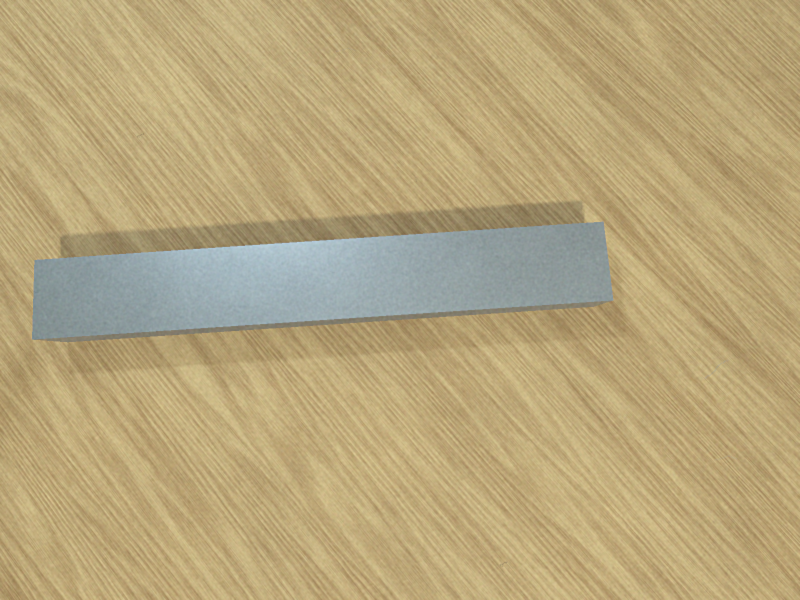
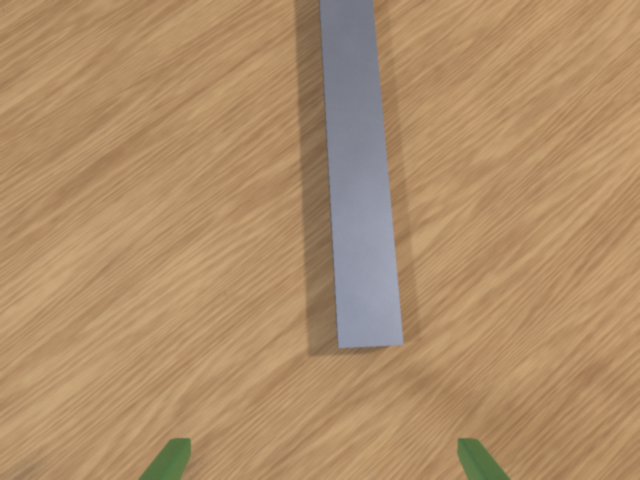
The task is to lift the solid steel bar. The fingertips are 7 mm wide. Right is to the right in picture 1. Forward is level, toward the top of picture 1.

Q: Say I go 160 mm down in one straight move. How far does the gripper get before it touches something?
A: About 148 mm
